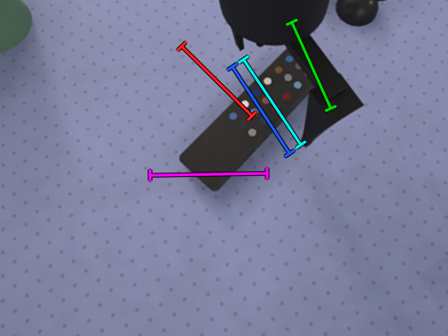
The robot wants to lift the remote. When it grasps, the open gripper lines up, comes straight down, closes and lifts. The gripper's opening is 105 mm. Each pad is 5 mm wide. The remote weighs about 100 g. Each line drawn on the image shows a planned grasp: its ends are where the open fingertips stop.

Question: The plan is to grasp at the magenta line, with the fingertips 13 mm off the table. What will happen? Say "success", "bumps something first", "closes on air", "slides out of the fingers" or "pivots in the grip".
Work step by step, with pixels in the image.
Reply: Open fingertips: (150, 175) and (267, 173)
Way in: clear.
The fingers overlap it by 4 mm from their tips.
They meet a corner or a slope.
That's too steep for friction to hold.
Answer: slides out of the fingers
